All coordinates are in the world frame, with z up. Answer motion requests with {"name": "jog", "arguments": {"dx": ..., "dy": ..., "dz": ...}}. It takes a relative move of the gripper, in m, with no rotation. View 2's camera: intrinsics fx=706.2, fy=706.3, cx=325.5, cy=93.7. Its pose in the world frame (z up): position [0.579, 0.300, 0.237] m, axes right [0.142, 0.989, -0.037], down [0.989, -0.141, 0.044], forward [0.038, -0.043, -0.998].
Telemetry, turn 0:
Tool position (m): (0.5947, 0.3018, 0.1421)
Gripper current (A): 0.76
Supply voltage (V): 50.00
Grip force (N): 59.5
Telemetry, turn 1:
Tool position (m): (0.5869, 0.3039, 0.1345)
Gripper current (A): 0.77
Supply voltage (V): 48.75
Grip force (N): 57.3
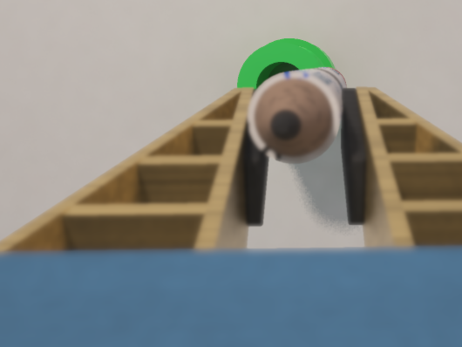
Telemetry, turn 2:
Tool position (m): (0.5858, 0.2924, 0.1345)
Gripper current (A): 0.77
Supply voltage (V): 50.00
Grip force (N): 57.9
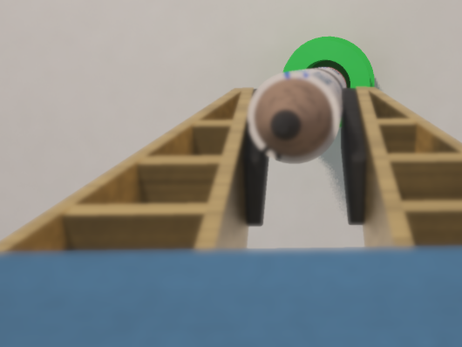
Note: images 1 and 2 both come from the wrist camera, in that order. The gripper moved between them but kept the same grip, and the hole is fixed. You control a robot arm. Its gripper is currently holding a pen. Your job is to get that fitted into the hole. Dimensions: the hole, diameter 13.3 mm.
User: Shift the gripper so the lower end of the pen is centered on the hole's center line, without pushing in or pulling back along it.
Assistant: {"name": "jog", "arguments": {"dx": -0.0004, "dy": -0.0005, "dz": 0.0000}}
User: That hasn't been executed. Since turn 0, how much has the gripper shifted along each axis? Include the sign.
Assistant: (-0.0089, -0.0094, -0.0076)
